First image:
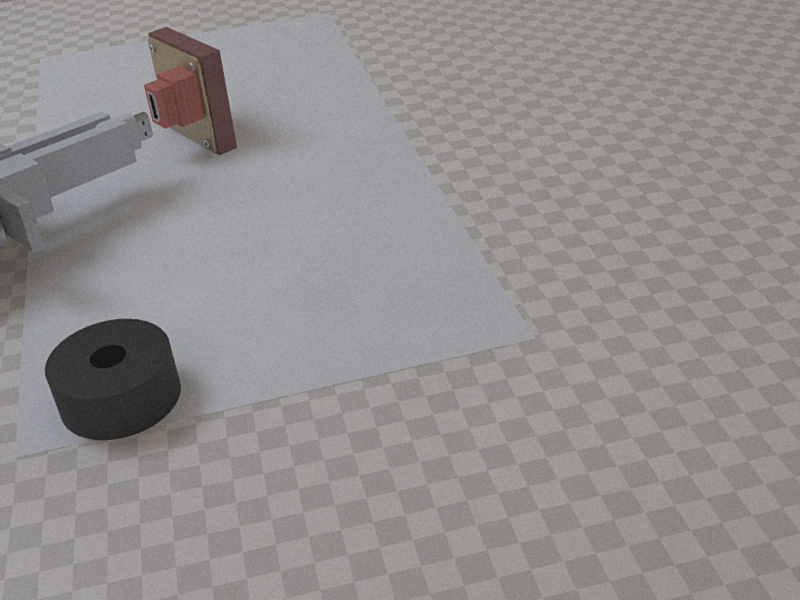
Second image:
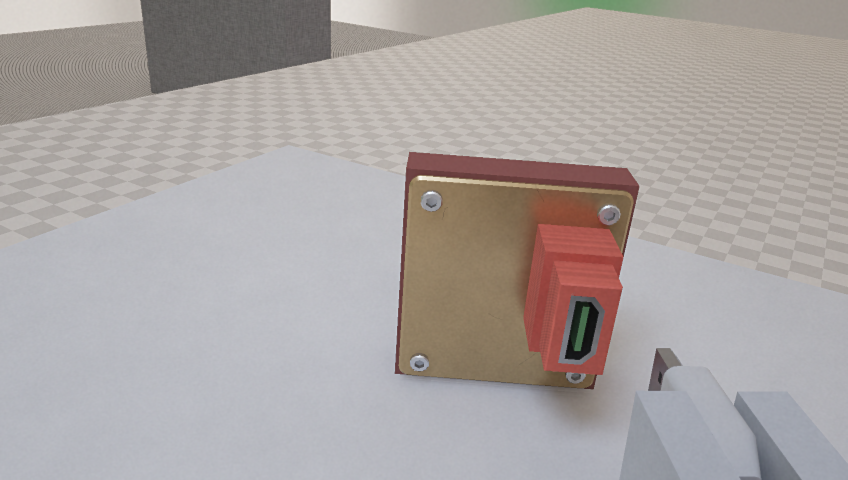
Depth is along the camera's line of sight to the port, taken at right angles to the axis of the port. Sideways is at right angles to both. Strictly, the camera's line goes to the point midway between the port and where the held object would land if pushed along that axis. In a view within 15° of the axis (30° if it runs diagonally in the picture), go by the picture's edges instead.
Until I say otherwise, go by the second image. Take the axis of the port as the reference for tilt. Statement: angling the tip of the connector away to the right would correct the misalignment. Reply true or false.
true

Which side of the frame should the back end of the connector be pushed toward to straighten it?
Left

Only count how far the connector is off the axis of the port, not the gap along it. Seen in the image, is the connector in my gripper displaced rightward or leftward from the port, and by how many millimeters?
Rightward, 11.3 mm

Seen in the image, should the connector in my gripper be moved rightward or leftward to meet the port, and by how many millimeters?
Leftward, 11.3 mm

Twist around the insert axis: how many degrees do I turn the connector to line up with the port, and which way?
2.7°, clockwise

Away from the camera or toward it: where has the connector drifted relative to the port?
Away from it

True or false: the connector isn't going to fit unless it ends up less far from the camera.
True
